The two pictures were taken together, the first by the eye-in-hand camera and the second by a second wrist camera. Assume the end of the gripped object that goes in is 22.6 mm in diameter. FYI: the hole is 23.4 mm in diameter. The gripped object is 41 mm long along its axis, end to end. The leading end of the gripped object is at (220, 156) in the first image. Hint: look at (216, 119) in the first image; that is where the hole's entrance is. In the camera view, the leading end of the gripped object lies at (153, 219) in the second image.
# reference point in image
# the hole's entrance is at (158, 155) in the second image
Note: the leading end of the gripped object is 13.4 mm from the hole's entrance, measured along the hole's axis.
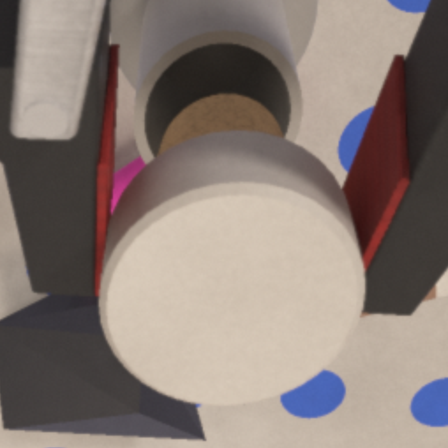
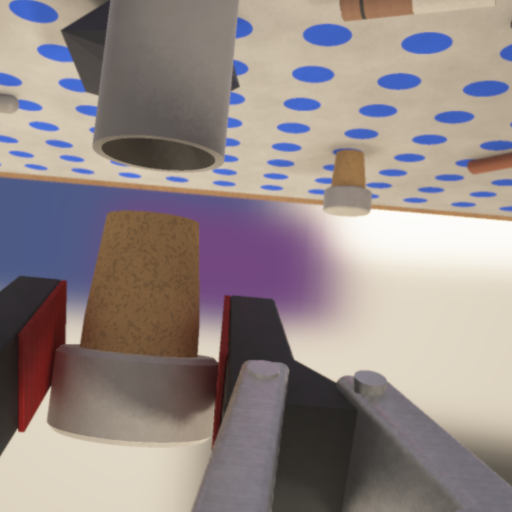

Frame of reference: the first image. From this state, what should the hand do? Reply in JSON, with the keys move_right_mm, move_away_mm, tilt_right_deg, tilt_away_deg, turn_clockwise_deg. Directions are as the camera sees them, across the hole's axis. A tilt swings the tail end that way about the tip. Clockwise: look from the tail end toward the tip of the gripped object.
{"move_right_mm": -0.3, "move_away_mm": 0.0, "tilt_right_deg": 0, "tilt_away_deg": 0, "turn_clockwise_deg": 0}
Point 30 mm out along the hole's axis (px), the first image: (221, 209)
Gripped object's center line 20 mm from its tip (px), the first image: (224, 222)
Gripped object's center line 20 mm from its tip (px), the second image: (142, 319)
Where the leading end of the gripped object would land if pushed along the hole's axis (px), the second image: (160, 155)
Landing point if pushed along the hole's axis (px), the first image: (218, 119)
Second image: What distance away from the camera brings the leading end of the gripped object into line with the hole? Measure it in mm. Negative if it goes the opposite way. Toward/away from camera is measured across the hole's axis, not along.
0.1
